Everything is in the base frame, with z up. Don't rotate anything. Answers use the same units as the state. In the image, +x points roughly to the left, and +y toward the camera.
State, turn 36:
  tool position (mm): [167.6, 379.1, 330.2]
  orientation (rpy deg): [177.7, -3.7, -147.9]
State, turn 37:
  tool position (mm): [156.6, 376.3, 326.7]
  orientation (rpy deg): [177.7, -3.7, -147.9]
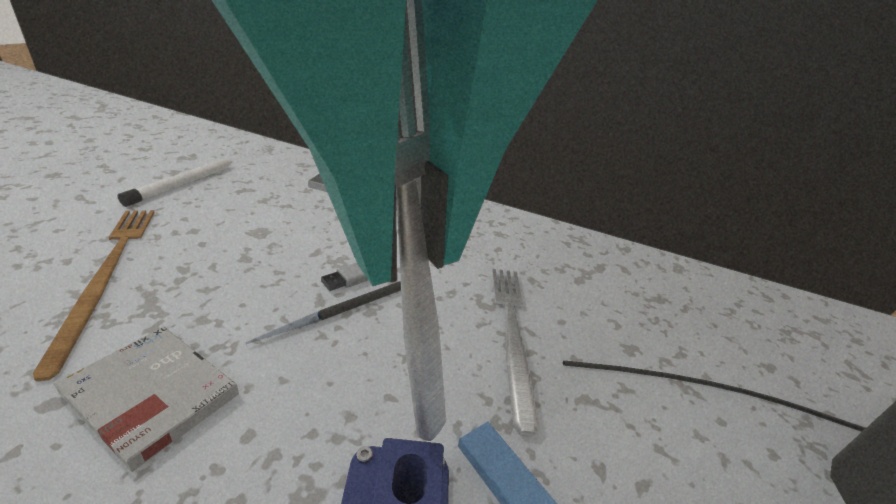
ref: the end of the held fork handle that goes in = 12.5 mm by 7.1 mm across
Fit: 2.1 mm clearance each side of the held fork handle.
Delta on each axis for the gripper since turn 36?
[-11.0, -2.8, -3.5]
